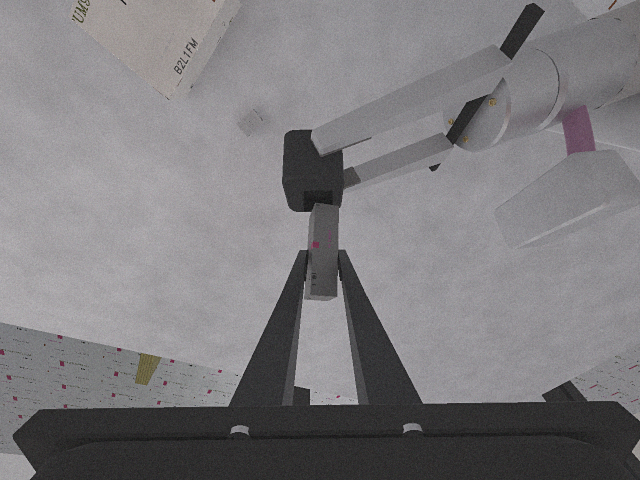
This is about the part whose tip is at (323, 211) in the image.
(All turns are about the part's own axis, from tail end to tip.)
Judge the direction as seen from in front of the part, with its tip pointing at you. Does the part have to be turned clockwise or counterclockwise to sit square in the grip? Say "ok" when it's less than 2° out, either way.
clockwise
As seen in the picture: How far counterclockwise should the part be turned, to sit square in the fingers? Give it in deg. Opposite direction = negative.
+13
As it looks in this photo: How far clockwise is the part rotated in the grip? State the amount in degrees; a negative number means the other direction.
+13
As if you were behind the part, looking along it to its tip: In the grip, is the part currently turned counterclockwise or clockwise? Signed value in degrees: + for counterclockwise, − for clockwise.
-13
